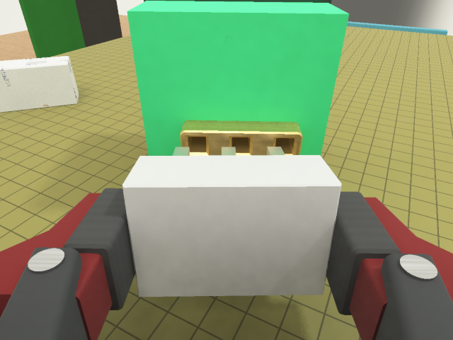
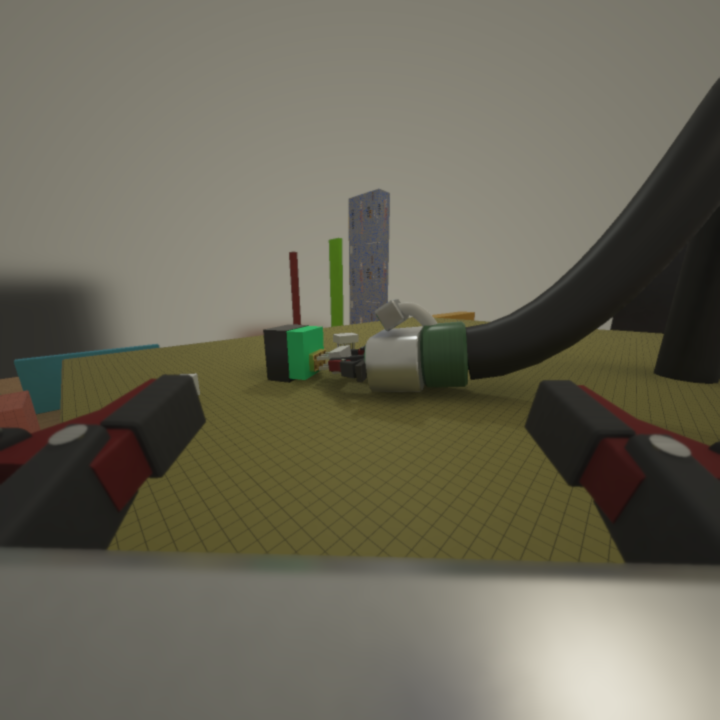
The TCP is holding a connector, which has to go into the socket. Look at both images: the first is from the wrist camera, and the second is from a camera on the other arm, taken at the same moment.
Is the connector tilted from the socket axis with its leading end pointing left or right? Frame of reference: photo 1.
Left

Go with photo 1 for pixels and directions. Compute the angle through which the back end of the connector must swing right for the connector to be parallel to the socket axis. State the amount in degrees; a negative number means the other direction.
-2

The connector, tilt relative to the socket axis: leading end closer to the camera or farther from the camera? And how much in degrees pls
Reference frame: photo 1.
Farther, 9°

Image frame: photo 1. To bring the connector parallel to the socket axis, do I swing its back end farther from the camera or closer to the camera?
Farther

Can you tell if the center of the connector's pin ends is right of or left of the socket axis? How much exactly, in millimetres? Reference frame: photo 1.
Left, 3.3 mm

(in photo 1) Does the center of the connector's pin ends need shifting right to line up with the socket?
Yes

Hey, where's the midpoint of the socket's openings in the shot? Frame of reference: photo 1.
[240, 165]

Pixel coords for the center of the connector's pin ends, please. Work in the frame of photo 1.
[228, 173]

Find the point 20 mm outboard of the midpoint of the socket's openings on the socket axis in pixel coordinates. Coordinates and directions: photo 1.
[241, 212]

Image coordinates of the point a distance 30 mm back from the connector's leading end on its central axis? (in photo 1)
[231, 241]

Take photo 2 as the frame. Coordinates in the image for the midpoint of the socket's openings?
[320, 360]

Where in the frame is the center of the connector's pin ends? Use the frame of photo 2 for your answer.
[322, 361]

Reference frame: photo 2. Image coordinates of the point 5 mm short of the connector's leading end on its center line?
[326, 360]

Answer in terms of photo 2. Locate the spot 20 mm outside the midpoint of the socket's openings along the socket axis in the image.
[335, 361]

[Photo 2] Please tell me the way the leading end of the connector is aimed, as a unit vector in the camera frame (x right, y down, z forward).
[-0.95, 0.10, 0.30]

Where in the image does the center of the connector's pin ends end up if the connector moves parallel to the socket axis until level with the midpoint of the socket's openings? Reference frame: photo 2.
[319, 360]

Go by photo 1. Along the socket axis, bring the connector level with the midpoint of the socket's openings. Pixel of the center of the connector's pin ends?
[228, 164]
